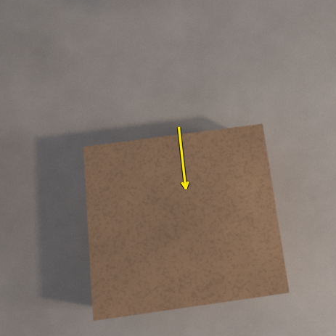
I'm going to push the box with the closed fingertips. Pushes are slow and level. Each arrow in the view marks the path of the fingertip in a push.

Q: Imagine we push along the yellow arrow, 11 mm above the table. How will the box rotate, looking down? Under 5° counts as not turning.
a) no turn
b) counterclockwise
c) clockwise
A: a
